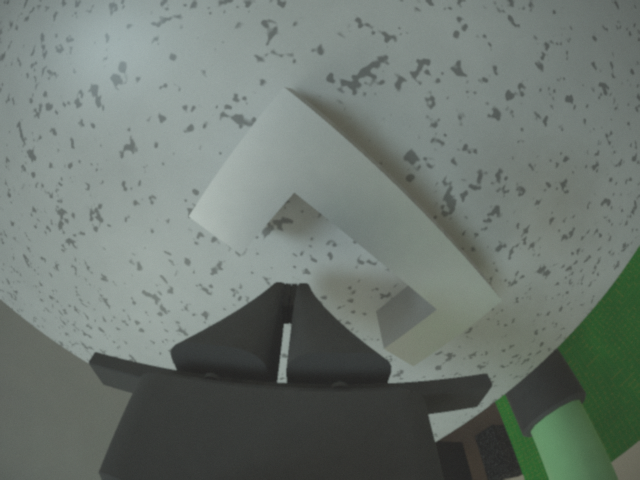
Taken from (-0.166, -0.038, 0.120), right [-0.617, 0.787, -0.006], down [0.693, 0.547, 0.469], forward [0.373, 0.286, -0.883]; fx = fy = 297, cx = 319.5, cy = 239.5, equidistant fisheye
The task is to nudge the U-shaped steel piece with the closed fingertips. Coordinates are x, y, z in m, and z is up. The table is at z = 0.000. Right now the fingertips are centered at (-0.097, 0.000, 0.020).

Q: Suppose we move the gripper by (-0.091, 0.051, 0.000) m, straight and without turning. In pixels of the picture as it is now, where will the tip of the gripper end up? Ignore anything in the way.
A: (520, 209)

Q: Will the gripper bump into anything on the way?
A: Yes

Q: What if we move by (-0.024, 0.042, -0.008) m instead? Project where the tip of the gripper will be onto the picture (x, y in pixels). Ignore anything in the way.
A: (396, 292)

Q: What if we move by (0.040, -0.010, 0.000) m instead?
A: (229, 330)

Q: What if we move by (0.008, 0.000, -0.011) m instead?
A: (283, 288)

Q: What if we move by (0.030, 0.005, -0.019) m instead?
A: (270, 310)
